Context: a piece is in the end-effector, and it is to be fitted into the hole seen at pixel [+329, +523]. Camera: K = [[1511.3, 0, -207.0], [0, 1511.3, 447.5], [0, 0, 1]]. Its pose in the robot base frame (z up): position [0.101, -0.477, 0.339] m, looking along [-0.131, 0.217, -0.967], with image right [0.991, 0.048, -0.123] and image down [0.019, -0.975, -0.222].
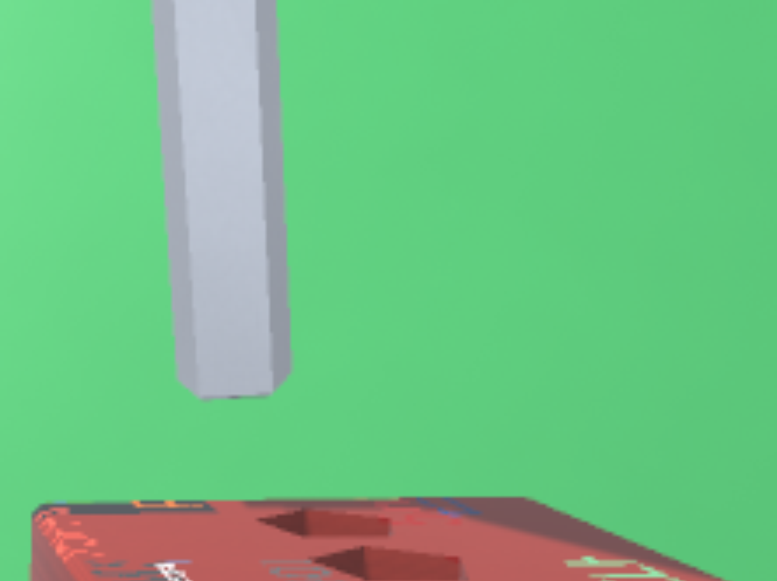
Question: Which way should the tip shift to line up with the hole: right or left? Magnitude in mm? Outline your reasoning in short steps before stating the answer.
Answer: Tip at (234, 384), hole at (329, 523)
Gap along the axis ≈ 11.6 mm
Pushed straight in, it lands at (231, 502)
Its miss has a component of 98.6 px left
Scale that way ≈ 11.18 px/mm
Offset = 98.6 / 11.18 = 8.8 mm
Answer: right, 8.8 mm
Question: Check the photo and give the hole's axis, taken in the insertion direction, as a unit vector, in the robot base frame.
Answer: [0.01, -0.93, -0.38]
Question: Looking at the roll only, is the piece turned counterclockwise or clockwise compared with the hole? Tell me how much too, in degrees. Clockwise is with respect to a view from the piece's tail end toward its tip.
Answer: clockwise, 14°
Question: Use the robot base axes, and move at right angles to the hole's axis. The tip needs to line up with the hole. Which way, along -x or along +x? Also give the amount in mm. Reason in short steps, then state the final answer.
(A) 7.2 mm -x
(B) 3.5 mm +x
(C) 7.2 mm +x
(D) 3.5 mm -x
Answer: Move right ≈ 8.8 mm, along [0.98, -0.06, 0.17]
Move to the far side ≈ -7.8 mm, along [0.18, 0.37, -0.91]
x: 8.8 × 0.98 + -7.8 × 0.18 = 7.2 mm
Answer: C
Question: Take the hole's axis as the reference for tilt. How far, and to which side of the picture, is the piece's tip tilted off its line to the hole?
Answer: 4° to the right
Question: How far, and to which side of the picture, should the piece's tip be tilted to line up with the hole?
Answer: 4° to the left
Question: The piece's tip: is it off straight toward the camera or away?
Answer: Away, by 11°.
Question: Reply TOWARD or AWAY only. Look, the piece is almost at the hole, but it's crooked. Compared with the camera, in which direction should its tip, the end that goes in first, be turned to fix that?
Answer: TOWARD
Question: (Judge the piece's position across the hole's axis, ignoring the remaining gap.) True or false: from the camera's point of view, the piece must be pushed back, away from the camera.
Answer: False
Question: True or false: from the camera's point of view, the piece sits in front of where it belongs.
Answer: False
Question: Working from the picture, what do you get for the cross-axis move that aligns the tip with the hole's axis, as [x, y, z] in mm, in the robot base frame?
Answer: [7.3, -3.4, 8.6]
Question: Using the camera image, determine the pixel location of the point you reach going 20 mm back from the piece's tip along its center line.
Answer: (223, 177)
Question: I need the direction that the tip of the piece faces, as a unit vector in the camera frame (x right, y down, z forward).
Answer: [0.14, 0.94, 0.31]
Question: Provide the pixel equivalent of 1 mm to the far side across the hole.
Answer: 2.3
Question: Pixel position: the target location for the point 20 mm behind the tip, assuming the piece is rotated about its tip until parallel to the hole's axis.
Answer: (241, 173)
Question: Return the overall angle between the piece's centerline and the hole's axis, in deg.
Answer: 12°
